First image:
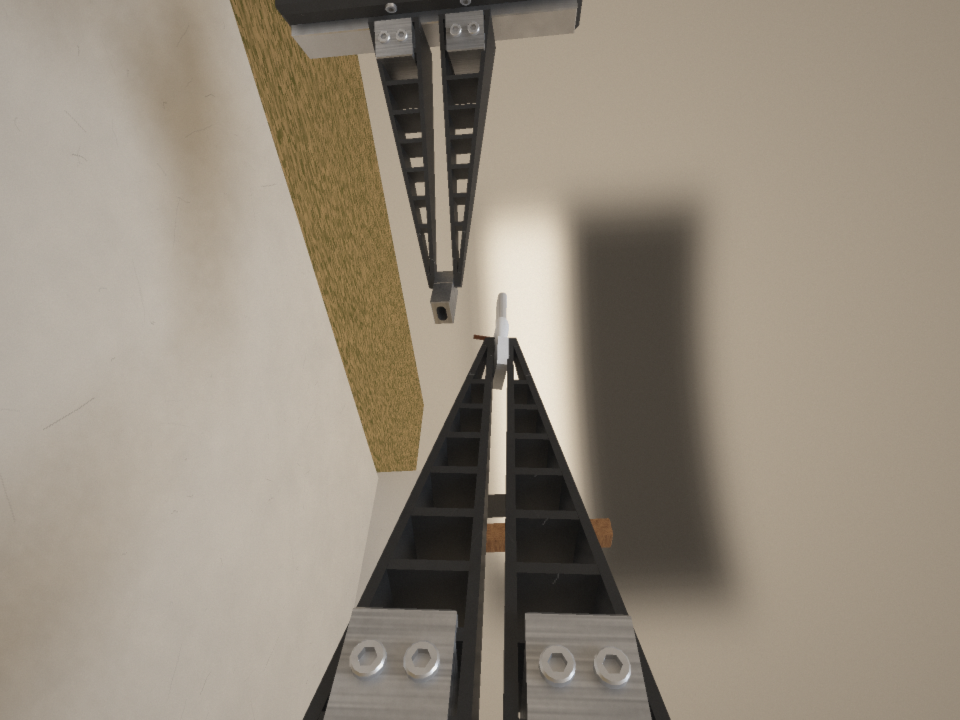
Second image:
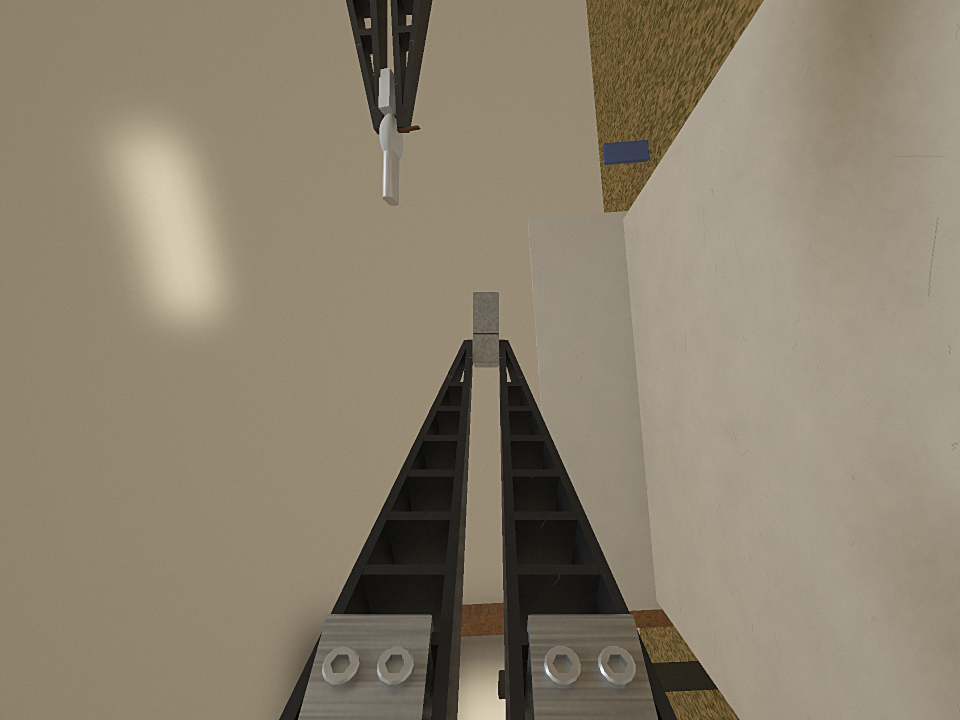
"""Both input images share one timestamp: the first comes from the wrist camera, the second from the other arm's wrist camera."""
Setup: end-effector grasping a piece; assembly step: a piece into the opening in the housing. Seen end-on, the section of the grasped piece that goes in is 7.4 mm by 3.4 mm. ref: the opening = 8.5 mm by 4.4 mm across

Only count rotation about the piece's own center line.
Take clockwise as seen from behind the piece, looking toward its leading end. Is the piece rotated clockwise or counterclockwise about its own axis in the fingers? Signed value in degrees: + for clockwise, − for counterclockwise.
10

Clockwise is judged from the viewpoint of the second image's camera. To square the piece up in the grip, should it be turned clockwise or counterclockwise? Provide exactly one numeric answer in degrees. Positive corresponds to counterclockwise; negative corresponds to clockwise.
-10

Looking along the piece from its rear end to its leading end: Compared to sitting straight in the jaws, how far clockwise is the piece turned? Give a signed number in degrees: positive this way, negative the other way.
10
